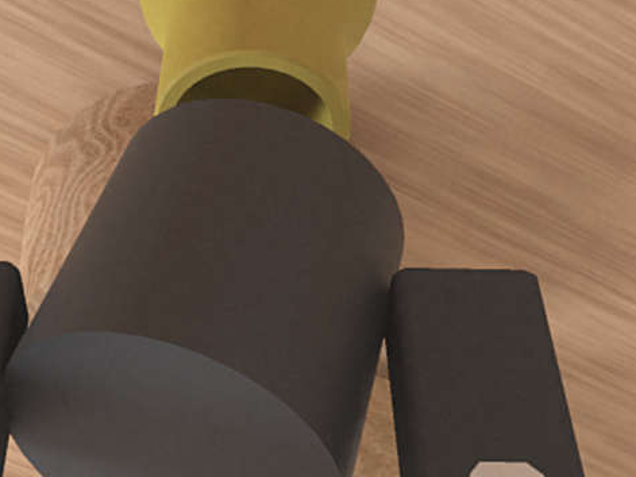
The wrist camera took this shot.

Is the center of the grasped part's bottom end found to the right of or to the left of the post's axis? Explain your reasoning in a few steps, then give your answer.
Leading end at (258, 210), post at (251, 129)
Gap along the axis ≈ 10.5 mm
Pushed straight on, it lands at (261, 121)
Its miss has a component of 9.6 px to the right
Scale that way ≈ 11.49 px/mm
Offset = 9.6 / 11.49 = 0.8 mm
So: right

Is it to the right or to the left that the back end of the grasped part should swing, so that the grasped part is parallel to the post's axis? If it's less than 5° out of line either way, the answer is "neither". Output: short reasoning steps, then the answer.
Leading end at (258, 210)
20 mm back along its center line: (175, 429)
If it were straight, that would be at (251, 441)
The difference has a component of 76.0 px to the left
At about 15.51 px/mm, that's 76.0 / 15.51 = 4.9 mm
Its back end leans asin(4.9 / 20) = 14° that way, so its leading end points to the right
So: right

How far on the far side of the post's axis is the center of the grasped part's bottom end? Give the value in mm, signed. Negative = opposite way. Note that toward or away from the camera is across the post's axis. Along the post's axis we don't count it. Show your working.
Leading end at (258, 210), post at (251, 129)
Gap along the axis ≈ 10.5 mm
Pushed straight on, it lands at (261, 121)
Its miss has a component of 8.7 px nearer to the camera
Scale that way ≈ 8.57 px/mm
Offset = 8.7 / 8.57 = 1.0 mm
So: -1.0

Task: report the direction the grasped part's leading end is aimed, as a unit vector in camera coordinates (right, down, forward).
[0.30, -0.55, 0.78]

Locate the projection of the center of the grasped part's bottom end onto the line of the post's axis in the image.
(247, 219)

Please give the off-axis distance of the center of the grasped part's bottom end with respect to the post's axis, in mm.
1.3 mm
